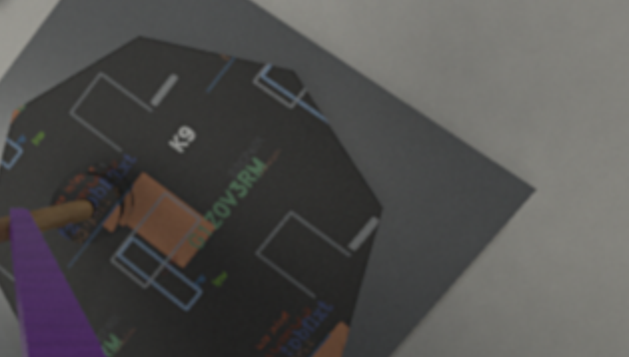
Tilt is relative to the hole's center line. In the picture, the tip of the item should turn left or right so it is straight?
left

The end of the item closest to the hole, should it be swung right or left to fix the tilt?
It should be swung left.

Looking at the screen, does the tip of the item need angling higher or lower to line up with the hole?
Lower
